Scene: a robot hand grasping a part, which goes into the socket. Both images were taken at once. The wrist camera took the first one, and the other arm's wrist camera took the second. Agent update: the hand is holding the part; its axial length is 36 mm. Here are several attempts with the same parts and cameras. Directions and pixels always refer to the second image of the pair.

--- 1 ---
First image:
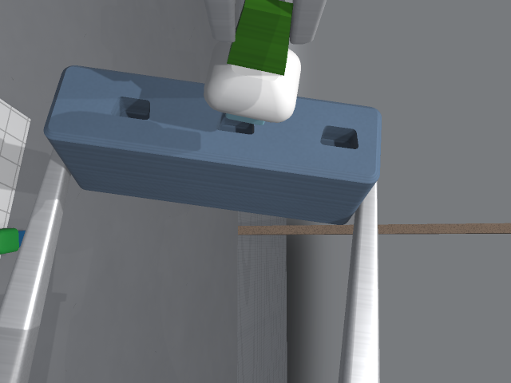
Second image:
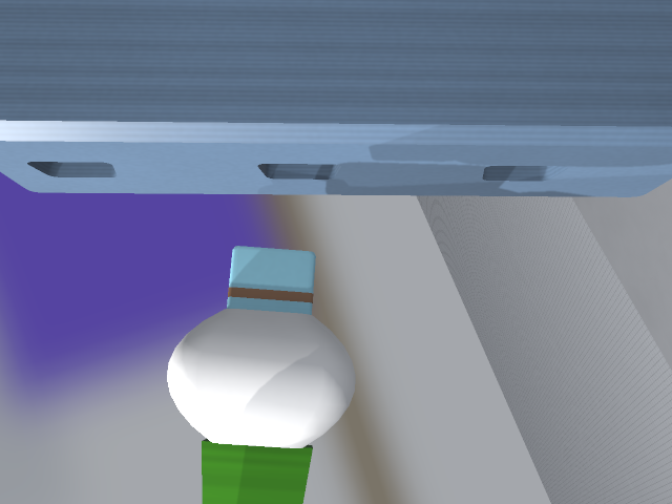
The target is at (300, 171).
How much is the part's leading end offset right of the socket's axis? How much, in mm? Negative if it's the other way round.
-3
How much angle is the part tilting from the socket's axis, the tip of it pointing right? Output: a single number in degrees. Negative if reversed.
4
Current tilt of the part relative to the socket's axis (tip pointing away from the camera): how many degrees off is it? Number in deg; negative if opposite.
1
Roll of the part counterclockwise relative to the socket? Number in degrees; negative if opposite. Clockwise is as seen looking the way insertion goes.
-2
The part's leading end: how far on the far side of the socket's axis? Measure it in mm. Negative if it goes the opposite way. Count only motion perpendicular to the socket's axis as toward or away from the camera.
-3
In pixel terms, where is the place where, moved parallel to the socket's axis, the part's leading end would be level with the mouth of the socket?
(277, 162)
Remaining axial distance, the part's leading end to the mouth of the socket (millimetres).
11 mm

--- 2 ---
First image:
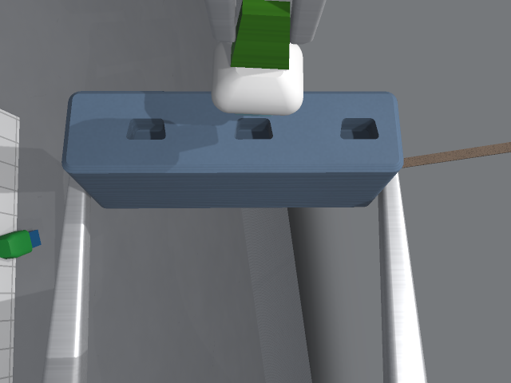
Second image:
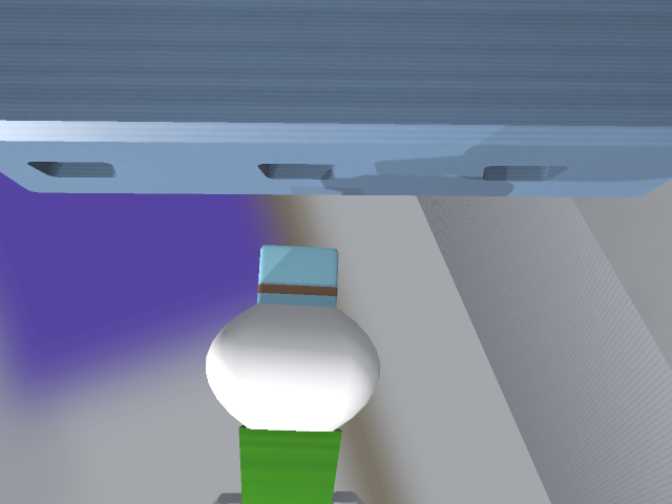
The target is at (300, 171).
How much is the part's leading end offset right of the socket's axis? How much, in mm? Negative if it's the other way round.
0
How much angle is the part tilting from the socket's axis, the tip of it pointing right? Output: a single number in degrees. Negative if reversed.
2
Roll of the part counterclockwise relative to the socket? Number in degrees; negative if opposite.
-2
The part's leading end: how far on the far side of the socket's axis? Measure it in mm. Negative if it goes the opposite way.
1
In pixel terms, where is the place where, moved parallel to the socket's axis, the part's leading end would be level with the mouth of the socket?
(301, 175)
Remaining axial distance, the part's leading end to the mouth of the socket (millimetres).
9 mm

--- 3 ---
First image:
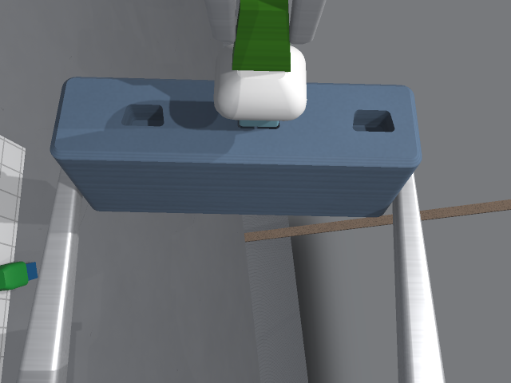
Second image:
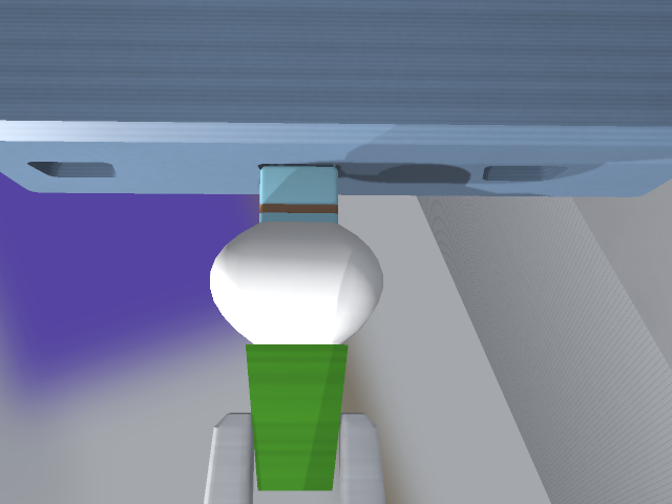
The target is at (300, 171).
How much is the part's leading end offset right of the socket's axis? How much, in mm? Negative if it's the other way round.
0
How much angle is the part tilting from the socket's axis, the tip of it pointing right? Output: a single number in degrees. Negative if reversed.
0
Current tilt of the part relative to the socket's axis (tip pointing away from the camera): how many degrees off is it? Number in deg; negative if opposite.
0
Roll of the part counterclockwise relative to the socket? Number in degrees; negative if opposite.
0
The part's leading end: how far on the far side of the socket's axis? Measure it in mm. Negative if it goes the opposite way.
0
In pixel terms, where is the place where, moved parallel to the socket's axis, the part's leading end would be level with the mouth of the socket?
(300, 171)
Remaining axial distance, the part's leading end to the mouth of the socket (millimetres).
0 mm

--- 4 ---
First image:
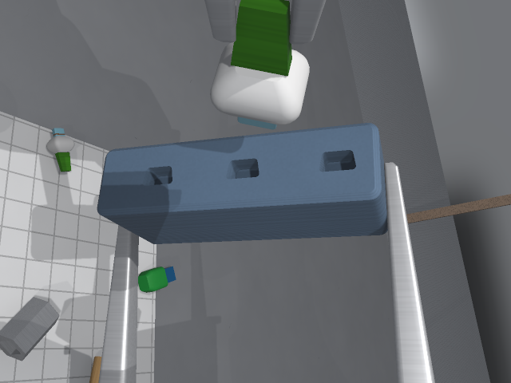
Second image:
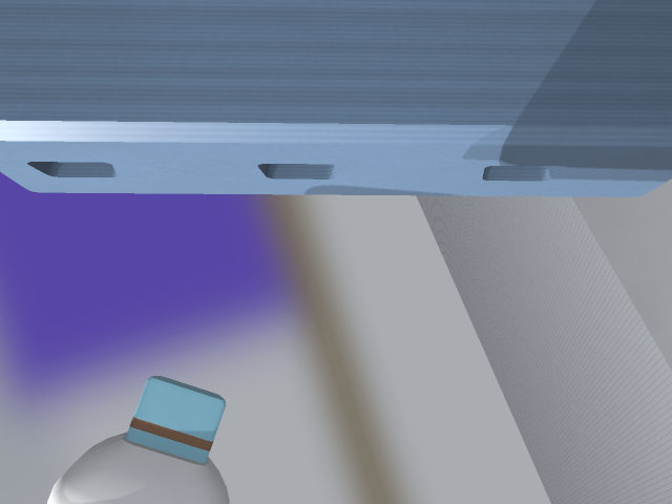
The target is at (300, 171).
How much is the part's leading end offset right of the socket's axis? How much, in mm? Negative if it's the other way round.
-12
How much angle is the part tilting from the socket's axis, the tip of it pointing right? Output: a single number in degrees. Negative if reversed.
18
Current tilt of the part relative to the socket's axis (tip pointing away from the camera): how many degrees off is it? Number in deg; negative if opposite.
-5
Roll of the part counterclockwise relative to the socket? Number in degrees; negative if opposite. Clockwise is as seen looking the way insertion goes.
-10
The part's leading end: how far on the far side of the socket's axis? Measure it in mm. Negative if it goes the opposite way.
2
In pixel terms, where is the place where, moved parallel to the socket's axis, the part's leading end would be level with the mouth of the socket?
(198, 173)
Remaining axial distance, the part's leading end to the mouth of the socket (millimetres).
25 mm
